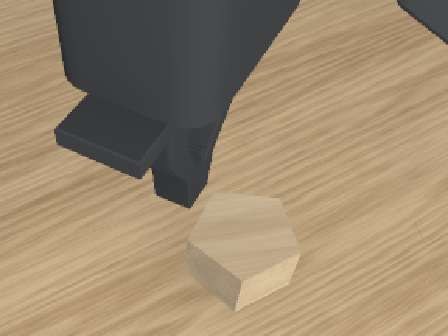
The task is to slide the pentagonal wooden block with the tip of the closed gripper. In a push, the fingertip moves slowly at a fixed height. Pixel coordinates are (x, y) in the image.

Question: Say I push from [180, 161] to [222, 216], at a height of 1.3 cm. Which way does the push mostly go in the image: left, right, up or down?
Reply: down

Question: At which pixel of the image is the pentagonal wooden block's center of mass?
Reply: [241, 248]

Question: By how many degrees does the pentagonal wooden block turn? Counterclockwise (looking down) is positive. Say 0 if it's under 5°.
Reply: 0
